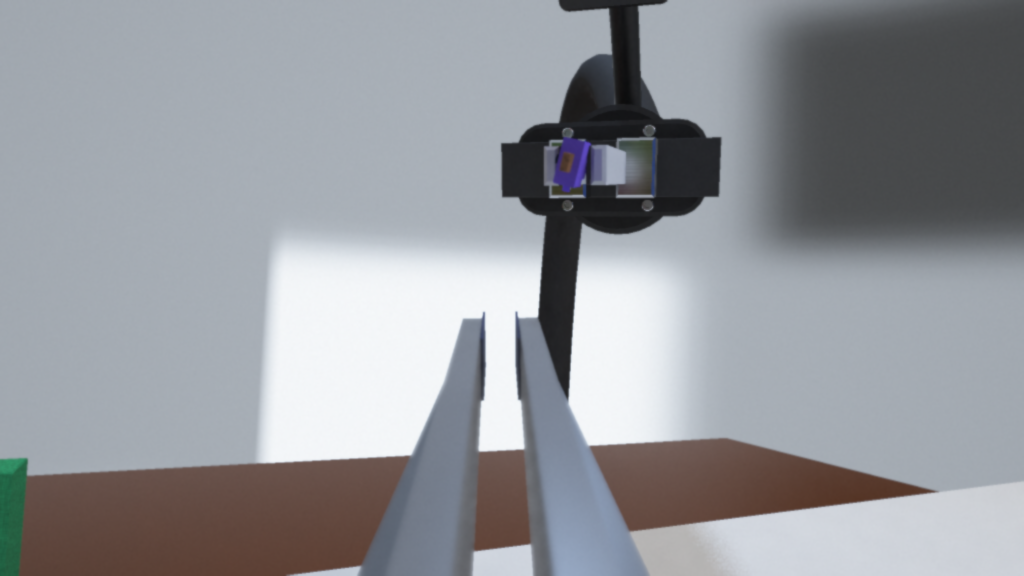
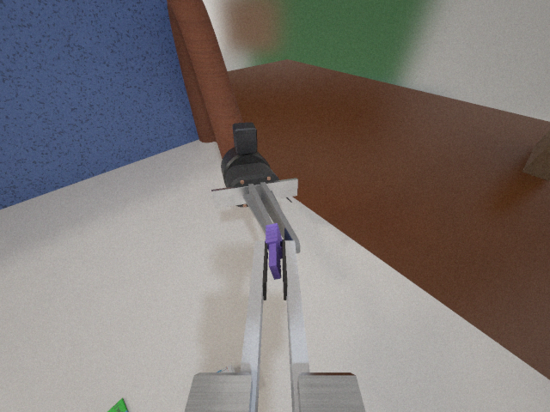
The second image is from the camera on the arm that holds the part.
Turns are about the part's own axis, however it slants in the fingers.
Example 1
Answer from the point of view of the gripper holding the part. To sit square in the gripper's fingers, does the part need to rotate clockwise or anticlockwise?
Clockwise
